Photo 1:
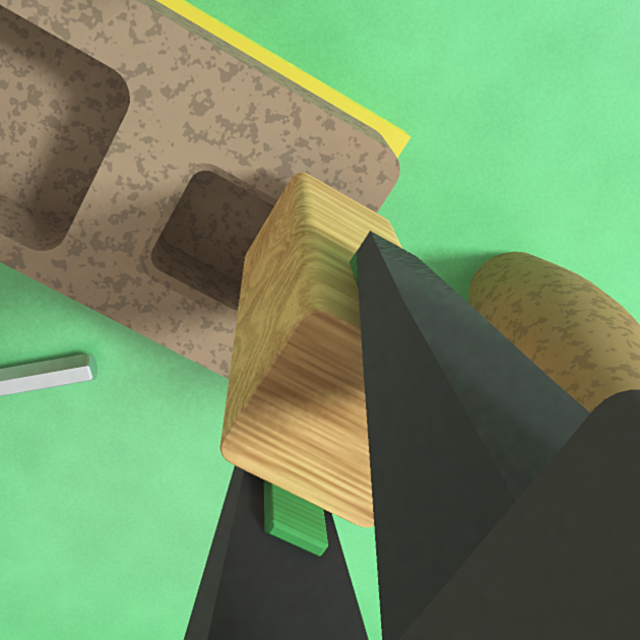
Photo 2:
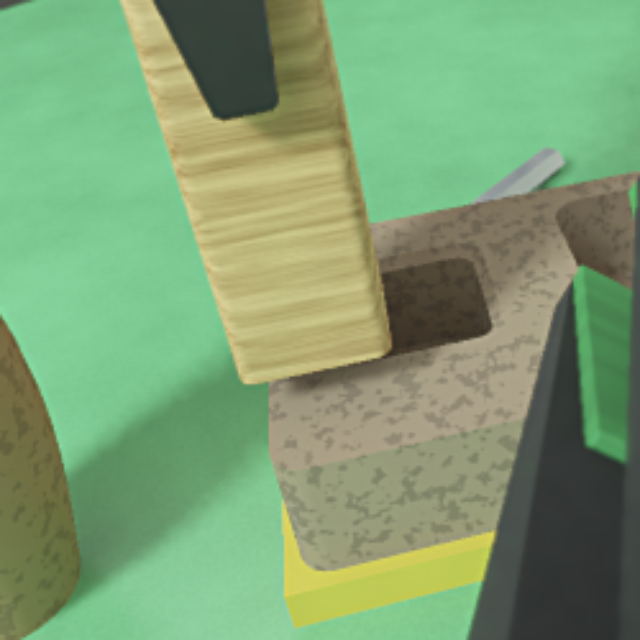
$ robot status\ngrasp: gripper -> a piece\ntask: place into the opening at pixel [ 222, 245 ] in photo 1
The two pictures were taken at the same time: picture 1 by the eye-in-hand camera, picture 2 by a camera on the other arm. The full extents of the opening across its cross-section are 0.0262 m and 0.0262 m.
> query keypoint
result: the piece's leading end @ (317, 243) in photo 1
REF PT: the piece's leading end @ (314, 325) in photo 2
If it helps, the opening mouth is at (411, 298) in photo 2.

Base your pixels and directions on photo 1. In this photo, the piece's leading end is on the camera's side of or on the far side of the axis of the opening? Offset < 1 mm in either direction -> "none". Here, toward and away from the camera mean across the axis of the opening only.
camera's side
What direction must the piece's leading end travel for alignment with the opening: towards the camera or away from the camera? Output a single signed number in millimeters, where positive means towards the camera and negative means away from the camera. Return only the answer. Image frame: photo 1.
-4.0
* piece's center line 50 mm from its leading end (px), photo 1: (332, 347)
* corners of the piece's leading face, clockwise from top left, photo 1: (297, 167), (395, 223), (335, 314), (240, 263)
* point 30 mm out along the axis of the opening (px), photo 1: (210, 295)
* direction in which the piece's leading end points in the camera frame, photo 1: [0.03, -0.36, 0.93]
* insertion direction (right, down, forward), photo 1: [0.03, -0.36, 0.93]
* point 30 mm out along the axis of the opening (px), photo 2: (384, 156)
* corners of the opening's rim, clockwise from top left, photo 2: (335, 273), (469, 246), (494, 326), (343, 359)
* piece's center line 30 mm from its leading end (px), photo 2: (274, 169)
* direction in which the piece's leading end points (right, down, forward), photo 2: [0.09, 0.86, 0.51]
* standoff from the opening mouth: 8.0 mm
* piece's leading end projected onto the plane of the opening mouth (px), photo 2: (324, 362)
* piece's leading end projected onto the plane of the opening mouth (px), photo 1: (315, 232)
